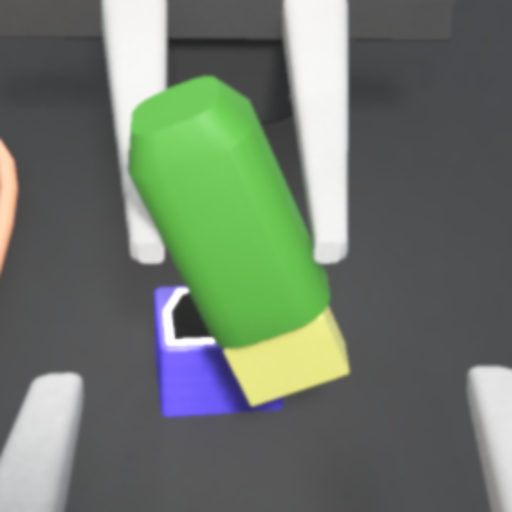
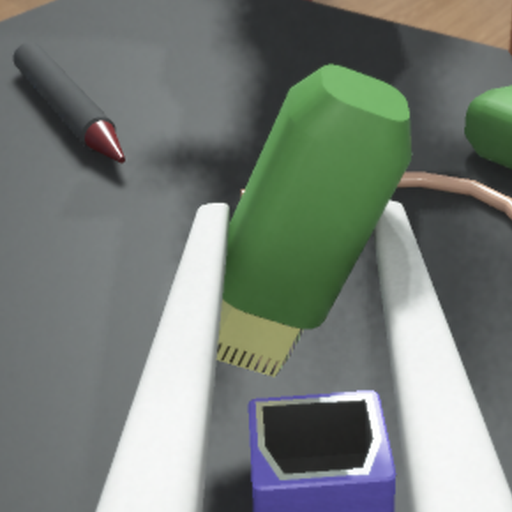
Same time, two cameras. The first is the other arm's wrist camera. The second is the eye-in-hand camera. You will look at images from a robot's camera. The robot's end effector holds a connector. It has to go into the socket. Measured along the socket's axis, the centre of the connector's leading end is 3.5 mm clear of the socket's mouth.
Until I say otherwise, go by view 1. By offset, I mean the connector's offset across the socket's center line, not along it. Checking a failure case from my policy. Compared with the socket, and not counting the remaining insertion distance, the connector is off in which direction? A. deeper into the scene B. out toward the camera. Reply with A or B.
B
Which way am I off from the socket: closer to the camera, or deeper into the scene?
Closer to the camera.
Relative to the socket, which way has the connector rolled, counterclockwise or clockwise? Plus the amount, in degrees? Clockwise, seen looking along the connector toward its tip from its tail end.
4° clockwise
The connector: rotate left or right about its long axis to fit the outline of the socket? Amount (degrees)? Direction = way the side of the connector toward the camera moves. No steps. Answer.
4° right
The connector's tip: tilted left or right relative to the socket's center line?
right
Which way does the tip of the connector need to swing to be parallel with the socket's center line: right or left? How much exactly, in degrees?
23° left
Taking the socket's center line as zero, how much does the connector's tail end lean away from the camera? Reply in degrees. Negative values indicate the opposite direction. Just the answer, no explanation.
-1
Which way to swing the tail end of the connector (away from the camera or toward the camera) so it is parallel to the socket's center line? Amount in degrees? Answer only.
1° away
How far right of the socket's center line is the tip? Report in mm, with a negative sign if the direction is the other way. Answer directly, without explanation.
+14.3
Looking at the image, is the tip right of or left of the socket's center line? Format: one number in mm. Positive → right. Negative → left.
+14.3
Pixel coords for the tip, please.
[297, 364]
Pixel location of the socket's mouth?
[218, 314]
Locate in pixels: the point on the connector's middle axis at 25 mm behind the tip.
[244, 251]
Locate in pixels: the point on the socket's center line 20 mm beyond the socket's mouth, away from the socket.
[220, 221]
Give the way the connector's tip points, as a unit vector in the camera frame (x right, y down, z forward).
[0.36, 0.78, 0.52]
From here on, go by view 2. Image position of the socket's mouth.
[318, 435]
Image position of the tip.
[243, 340]
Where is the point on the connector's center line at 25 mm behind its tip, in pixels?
[295, 234]
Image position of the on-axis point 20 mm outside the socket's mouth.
[318, 341]
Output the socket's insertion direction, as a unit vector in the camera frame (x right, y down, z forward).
[0.02, 0.88, 0.47]
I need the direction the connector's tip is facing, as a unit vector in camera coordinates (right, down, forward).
[-0.37, 0.81, 0.45]
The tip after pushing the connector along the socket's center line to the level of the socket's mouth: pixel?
[244, 354]
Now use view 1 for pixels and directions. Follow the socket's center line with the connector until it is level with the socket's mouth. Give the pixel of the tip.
[297, 380]
